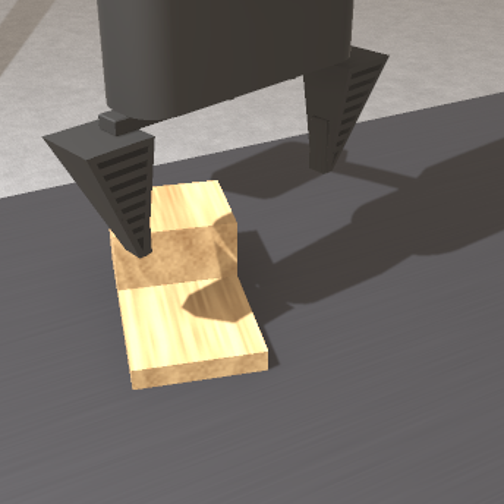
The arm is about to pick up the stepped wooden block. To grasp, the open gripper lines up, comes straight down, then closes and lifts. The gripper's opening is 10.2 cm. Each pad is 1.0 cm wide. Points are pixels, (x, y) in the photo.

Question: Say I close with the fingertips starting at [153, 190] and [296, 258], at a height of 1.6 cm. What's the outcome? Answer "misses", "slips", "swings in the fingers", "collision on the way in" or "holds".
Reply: slips
